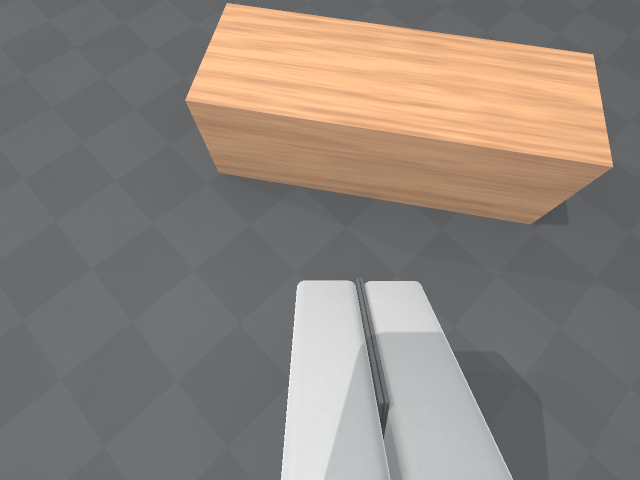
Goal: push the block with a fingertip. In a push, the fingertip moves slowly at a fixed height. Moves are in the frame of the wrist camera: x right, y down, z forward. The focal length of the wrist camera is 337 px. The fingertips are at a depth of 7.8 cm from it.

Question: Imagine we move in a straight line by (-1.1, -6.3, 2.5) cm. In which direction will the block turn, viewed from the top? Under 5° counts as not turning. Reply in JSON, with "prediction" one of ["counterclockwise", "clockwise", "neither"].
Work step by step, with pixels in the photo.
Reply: The push goes from (357, 305) to (310, 84).
In the photo, it goes mostly up.
The center of mass is at (386, 119).
The push's line passes left of the center of mass.
Pushing up, left of the center of mass, turns it clockwise.
Answer: {"prediction": "clockwise"}

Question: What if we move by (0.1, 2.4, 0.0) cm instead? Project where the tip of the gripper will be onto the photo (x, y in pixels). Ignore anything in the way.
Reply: (359, 408)

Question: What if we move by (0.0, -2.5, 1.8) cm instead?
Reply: (349, 206)
